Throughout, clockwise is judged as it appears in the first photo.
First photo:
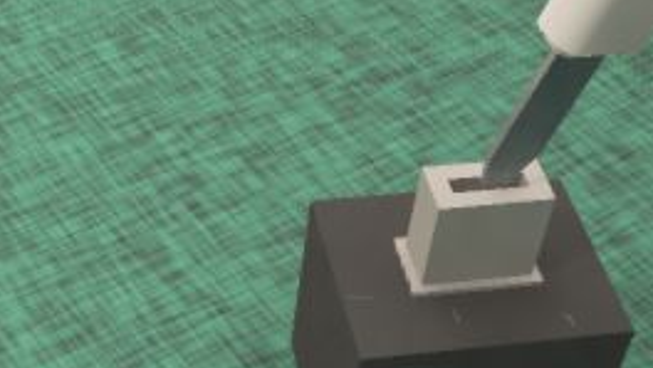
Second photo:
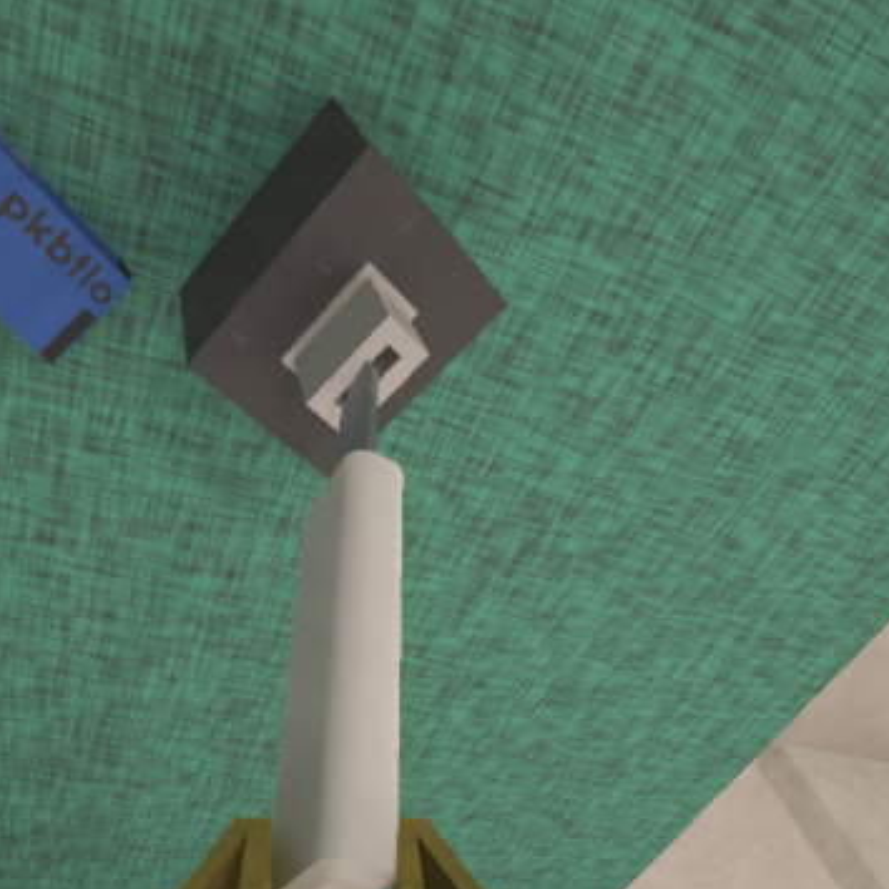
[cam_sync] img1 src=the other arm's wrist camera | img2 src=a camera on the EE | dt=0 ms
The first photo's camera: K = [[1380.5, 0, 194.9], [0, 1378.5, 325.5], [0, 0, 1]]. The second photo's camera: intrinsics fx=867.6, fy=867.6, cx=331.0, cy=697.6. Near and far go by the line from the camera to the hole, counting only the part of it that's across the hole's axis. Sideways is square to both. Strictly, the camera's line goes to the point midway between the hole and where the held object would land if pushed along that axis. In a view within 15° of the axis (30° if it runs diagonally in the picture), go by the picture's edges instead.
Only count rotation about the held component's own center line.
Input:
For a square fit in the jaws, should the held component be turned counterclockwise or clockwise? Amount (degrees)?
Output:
Counterclockwise, 27°

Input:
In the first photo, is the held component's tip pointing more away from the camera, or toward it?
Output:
Away

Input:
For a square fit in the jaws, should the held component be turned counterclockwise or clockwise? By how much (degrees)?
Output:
Counterclockwise, 27°
